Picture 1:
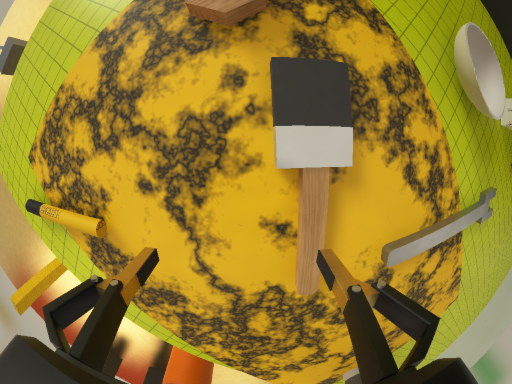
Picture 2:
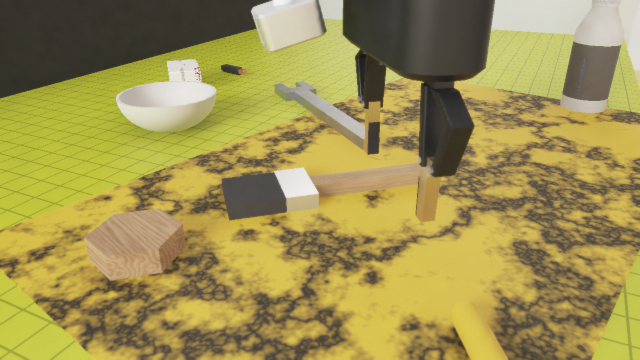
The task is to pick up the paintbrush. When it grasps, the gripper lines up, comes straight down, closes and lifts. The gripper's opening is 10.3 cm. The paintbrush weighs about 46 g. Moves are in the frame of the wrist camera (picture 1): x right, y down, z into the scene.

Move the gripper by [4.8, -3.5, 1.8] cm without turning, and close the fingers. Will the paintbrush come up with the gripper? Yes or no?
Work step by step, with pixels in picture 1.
Open fingertips: [231, 200] and [369, 198]
Their height above the table: 0.5 cm
Way in: clear.
The fingers overlap it by 0.7 cm from their tips.
Width at the pads: 1.7 cm
Once gripped, the pads press on it head-on.
Weight: about 46 g
Center of mass: [313, 163], 2.5 cm horizontally from the middle of where it's gripped
The pads can hold that.
Answer: Yes
